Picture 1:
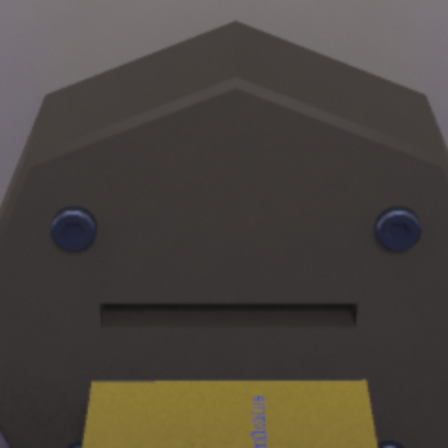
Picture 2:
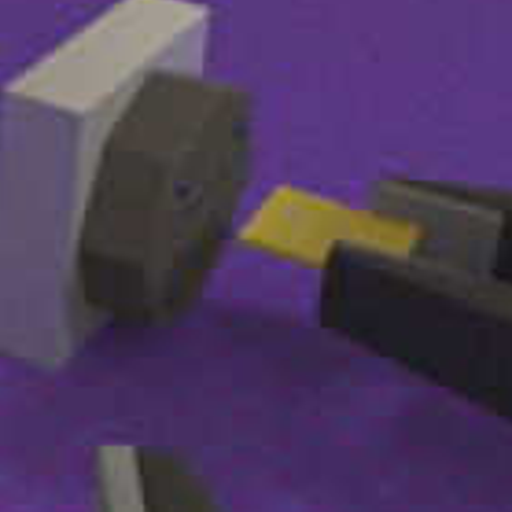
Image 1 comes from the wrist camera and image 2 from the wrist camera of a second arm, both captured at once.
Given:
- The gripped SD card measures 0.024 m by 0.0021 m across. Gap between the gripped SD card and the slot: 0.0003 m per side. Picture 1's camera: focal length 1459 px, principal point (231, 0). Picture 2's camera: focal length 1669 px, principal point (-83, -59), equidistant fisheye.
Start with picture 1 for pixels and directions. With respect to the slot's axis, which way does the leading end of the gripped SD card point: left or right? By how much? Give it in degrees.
0°

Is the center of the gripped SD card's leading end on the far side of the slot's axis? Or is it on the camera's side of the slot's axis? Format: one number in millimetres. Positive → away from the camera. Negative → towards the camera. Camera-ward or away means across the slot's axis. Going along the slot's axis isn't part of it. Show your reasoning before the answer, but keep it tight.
Picture 1: leading end at (229, 389), slot at (228, 315)
Picture 2: leading end at (258, 213), slot at (204, 196)
Let g be the gap along the axis, d the offset away from picture 1's camera, and s the offset to the right in picture 1
s ≈ 0.1 mm
In picture 1 it looks 6.4 mm out along the axis: 0.52 g + 0.86 d = 6.4
In picture 2 it looks 11.7 mm out along the axis: 0.96 g + 0.15 d + 0.25 s = 11.7
Solving: g = 12.1 mm, d = 0.1 mm
Final answer: 0.1

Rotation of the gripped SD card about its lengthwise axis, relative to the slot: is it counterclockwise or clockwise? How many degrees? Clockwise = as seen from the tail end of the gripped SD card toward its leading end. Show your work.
Across its leading end, its midline runs from (92, 390) to (365, 389)
Matched to the slot, that would run from (92, 390) to (365, 389)
So it's rolled about 0°
Final answer: 0°
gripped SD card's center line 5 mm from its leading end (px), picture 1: (229, 423)
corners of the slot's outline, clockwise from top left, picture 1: (99, 303), (357, 303), (356, 327), (100, 327)
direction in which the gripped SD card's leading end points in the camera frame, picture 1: [-0.01, -0.32, 0.95]
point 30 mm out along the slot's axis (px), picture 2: (338, 238)
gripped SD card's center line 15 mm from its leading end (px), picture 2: (326, 235)
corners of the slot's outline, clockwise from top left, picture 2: (228, 166), (226, 177), (179, 227), (181, 216)
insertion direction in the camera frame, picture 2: [-0.84, -0.24, 0.48]
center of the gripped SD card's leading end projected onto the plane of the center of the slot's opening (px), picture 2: (204, 196)
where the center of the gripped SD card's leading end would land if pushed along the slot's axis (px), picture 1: (229, 316)
